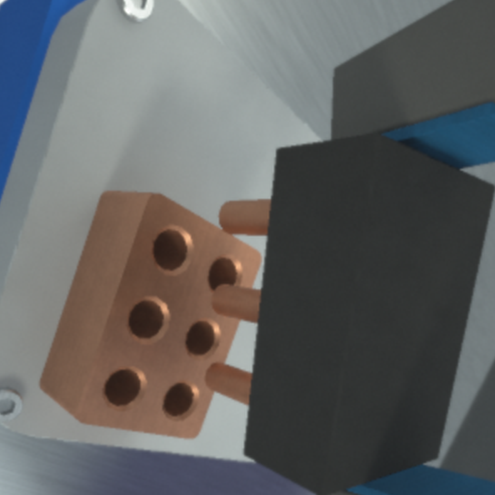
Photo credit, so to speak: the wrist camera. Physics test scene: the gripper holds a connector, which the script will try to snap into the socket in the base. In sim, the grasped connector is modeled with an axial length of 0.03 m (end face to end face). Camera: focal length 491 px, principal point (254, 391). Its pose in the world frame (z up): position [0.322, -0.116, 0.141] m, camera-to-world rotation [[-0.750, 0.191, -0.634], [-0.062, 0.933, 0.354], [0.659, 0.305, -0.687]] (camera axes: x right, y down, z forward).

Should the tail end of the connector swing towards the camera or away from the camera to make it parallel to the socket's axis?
Away
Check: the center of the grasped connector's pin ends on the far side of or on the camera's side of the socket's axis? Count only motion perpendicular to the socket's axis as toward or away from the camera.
Far side
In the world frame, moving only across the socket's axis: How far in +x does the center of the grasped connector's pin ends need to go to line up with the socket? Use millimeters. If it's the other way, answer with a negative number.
6.8
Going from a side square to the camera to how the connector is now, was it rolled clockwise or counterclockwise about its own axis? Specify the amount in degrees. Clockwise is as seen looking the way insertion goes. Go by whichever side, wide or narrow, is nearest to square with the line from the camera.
6° counterclockwise
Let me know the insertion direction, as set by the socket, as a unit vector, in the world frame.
[0.00, 0.00, -1.00]
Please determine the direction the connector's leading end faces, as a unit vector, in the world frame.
[-0.02, 0.06, -1.00]
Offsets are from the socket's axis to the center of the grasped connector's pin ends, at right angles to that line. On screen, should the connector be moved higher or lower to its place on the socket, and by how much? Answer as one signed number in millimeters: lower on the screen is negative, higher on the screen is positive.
-8.5 mm
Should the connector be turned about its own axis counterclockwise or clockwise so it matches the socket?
Clockwise
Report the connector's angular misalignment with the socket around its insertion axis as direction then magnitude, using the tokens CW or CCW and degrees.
CCW 16
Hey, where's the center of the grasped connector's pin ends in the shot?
(253, 301)
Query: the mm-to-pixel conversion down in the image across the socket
5.8
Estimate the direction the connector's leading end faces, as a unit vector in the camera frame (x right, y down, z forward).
[-0.65, -0.25, 0.72]
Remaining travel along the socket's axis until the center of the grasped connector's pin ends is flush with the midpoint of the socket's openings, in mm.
11.7 mm
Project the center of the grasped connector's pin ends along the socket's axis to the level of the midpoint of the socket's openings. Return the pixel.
(210, 289)
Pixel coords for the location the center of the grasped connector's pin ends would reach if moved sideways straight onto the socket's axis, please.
(218, 346)
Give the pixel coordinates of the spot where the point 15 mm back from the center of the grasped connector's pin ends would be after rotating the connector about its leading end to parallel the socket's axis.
(324, 320)
